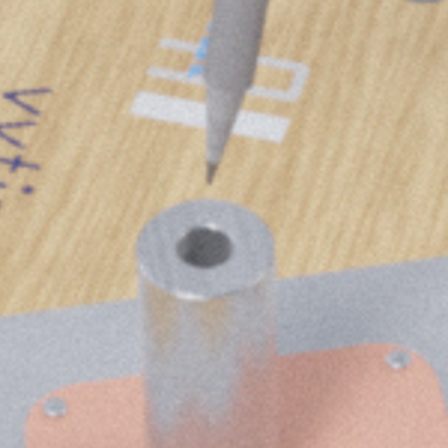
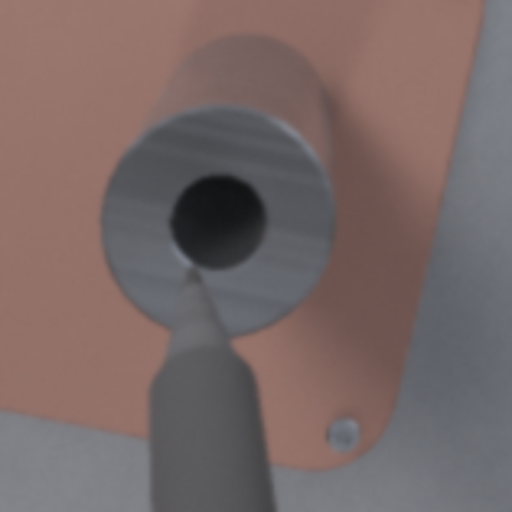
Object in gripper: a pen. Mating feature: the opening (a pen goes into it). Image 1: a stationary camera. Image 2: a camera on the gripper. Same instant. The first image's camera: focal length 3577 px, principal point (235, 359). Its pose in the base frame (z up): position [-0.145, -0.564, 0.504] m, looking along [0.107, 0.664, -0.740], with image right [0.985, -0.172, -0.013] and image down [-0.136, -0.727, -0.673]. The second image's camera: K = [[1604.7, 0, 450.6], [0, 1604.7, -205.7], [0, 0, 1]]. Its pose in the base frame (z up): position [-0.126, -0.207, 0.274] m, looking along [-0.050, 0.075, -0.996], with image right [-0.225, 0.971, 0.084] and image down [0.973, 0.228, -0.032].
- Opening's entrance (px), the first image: (205, 246)
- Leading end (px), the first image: (209, 183)
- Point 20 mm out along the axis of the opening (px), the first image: (202, 147)
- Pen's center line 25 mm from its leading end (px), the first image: (236, 33)
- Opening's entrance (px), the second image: (218, 222)
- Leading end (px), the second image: (191, 269)
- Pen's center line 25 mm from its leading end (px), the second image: (209, 461)
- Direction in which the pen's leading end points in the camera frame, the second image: [-0.20, -0.20, 0.96]
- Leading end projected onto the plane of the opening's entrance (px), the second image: (204, 227)
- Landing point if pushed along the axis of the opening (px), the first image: (210, 251)
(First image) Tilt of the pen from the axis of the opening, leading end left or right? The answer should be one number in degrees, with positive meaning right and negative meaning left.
-10
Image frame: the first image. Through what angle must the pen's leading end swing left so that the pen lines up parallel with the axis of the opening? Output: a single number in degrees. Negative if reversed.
-10
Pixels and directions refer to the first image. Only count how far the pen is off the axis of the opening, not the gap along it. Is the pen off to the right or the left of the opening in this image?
The right
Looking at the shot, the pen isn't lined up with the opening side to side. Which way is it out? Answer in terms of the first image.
Right
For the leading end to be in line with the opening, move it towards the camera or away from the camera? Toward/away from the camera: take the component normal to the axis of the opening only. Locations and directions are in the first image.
Away
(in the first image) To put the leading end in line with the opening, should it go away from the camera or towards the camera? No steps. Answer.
Away
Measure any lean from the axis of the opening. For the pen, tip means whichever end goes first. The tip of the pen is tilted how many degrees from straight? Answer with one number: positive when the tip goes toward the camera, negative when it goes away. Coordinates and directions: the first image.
+11°
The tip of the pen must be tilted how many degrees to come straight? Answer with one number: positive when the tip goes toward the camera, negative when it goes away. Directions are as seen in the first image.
-11°
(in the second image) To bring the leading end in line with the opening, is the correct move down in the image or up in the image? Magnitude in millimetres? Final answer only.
0 mm
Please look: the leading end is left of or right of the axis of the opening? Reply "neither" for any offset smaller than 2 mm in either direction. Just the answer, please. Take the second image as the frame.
neither
